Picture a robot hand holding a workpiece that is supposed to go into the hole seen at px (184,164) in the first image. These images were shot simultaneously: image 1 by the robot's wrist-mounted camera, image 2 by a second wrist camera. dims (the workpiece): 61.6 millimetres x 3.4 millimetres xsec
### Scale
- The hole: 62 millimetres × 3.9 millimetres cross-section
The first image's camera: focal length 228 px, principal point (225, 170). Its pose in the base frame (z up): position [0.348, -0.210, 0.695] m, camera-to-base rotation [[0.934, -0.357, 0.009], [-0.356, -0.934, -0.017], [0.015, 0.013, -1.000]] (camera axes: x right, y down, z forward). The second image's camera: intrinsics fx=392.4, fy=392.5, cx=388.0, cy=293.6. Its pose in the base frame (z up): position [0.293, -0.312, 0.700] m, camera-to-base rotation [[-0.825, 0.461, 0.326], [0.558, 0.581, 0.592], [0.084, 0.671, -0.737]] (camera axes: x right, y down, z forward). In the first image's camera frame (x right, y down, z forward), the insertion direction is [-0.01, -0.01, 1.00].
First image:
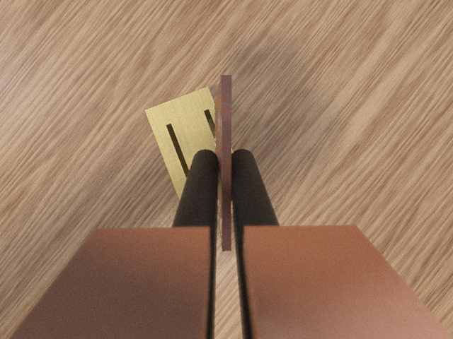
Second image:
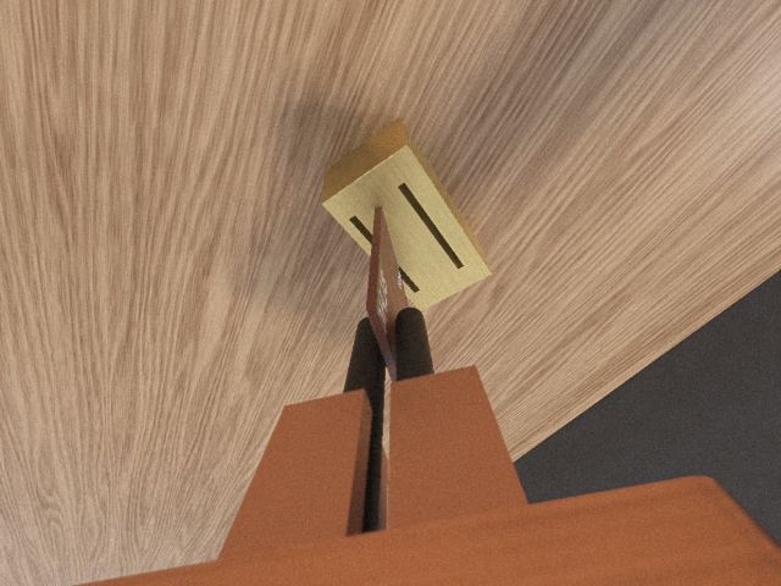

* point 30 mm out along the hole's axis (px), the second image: (445, 266)
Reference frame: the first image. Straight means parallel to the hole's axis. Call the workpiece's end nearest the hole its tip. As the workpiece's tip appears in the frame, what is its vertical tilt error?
Tip tilted up
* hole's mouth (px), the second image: (433, 230)
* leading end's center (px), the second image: (393, 261)
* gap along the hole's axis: 4.8 mm
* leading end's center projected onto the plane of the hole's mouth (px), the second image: (392, 255)
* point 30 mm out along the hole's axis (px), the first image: (175, 164)
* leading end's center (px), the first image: (217, 150)
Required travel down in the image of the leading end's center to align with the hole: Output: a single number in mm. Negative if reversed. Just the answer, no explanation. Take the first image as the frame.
9.7
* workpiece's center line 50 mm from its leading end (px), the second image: (393, 321)
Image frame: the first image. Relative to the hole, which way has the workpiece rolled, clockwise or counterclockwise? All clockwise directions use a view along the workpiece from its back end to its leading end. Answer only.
clockwise
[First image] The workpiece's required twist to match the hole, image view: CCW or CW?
CCW
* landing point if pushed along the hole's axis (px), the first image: (217, 151)
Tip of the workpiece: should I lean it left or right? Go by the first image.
Right.
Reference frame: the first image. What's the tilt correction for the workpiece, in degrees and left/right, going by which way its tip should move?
3° right
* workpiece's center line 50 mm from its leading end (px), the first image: (221, 158)
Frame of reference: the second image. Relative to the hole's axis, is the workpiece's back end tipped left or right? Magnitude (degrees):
left, 3°
